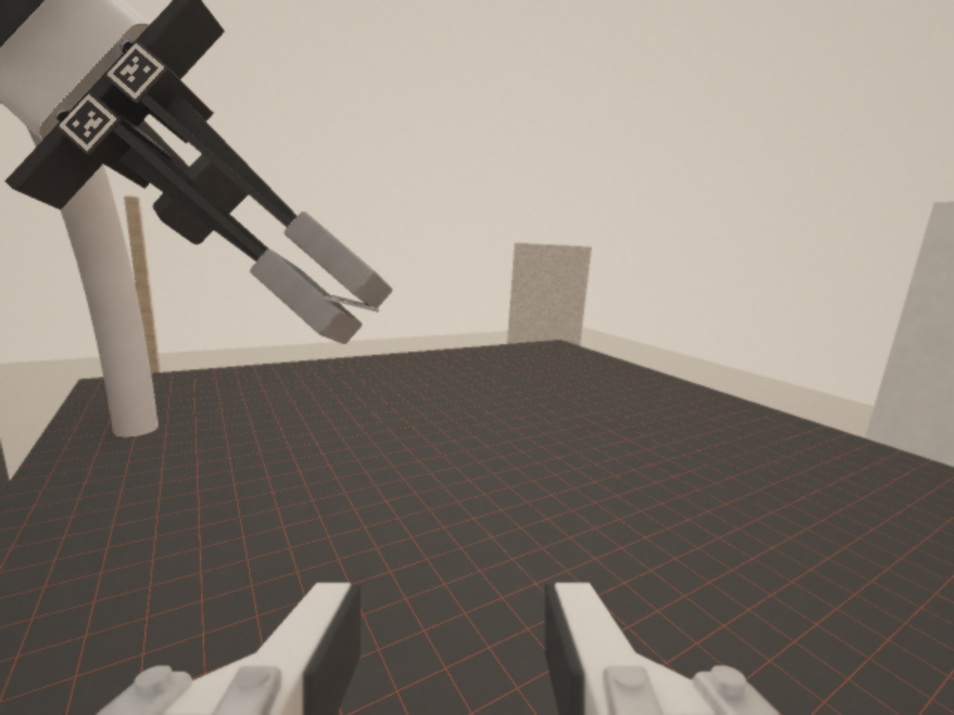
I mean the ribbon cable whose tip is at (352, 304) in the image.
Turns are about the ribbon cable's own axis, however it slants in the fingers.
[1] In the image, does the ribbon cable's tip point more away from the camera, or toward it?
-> toward

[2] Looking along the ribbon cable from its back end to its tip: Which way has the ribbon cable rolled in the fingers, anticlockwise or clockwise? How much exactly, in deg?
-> clockwise, 27°

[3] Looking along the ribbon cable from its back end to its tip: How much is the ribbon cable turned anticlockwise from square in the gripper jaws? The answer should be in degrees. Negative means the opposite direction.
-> -27

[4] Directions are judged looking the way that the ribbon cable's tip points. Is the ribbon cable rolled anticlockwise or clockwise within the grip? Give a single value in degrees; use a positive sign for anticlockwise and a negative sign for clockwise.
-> -27

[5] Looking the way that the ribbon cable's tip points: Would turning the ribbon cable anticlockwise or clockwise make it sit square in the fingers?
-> anticlockwise
